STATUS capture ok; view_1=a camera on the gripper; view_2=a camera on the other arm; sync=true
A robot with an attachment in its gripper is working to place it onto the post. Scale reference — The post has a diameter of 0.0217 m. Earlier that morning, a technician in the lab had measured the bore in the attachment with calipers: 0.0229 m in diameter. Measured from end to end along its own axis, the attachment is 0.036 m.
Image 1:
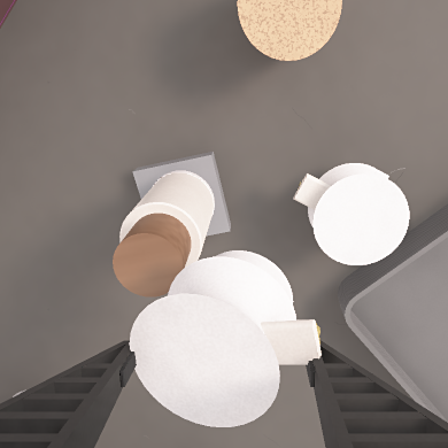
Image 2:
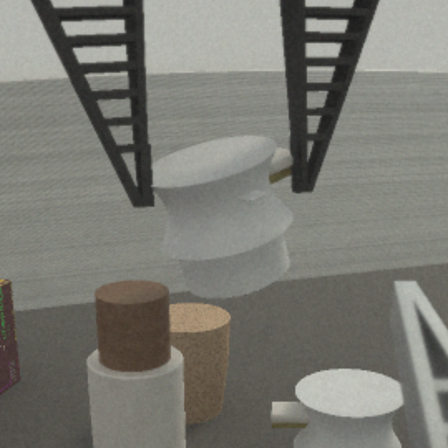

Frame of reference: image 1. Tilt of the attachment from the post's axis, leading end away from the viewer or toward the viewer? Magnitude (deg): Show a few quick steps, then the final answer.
If it were straight, the attachment would be seen about 27° from end-on
It's seen about 33° from end-on
Its rear end leans 33 - 27 = 6° away from the viewer, so its leading end points toward the viewer
Final answer: Toward, 6°
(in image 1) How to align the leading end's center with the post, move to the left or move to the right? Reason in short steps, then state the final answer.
Leading end at (244,296), post at (147,266)
Gap along the axis ≈ 4.2 mm
Pushed straight on, it lands at (244,290)
Its miss has a component of 99.8 px to the right
Scale that way ≈ 3.2 px/mm
Offset = 99.8 / 3.2 = 31.2 mm
Final answer: Left
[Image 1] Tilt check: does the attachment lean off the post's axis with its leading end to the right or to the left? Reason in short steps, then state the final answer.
Leading end at (244,296)
30 mm back along its center line: (210,351)
If it were straight, that would be at (241,350)
The difference has a component of 28.9 px to the left
At about 3.95 px/mm, that's 28.9 / 3.95 = 7.3 mm
Its rear end leans asin(7.3 / 30) = 14° that way, so its leading end points to the right
Final answer: Right
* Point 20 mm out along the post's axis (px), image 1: (131,295)
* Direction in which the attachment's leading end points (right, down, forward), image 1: [0.26, -0.40, 0.88]
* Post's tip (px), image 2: (131,291)
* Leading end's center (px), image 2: (238,273)
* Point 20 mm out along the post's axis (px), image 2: (129,224)
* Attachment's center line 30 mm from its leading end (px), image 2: (213,179)
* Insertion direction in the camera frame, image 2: [-0.01, 0.94, 0.35]
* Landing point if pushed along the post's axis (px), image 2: (238,286)
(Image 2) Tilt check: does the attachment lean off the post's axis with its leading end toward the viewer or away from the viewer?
Away
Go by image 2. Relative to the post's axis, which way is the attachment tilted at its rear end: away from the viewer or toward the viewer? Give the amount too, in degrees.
Toward, 7°
